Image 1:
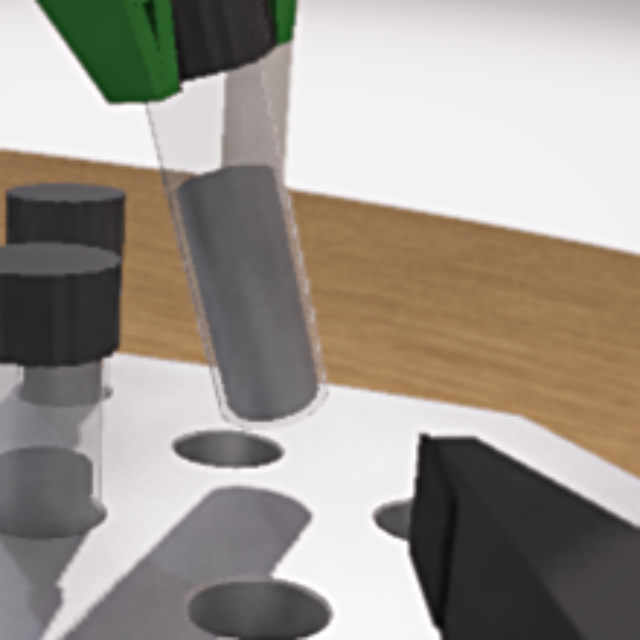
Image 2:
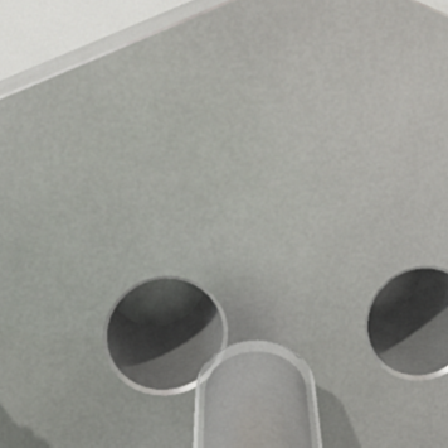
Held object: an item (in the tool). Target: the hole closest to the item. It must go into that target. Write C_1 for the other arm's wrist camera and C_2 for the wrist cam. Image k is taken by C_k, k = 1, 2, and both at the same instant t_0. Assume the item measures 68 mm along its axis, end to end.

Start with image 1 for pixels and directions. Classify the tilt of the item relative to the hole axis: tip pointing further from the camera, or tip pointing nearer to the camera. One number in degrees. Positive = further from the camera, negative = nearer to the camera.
8
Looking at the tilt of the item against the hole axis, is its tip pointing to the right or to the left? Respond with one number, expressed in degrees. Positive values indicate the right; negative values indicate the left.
15
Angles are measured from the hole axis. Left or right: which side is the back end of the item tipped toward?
Left
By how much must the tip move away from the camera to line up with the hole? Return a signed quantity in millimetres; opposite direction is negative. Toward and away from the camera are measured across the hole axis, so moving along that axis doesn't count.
10.8
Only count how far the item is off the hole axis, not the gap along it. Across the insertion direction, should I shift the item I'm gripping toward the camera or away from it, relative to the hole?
I should shift it away from the camera.
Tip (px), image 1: [275, 406]
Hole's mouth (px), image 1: [228, 448]
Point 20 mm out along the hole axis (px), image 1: [234, 332]
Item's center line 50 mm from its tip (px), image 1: [205, 98]
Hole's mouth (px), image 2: [165, 336]
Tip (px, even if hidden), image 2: [255, 384]
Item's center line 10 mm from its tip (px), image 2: [256, 431]
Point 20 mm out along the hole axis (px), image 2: [174, 387]
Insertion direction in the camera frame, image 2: [-0.16, -0.17, 0.97]
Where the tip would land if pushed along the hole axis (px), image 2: [244, 355]
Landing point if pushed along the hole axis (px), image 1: [270, 474]
